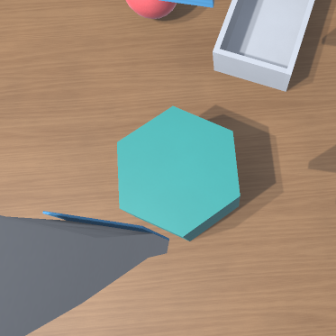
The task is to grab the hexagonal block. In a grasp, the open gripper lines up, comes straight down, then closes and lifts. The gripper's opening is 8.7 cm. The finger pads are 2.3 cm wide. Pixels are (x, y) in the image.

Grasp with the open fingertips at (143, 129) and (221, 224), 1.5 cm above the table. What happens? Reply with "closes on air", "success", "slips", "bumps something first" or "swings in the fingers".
success
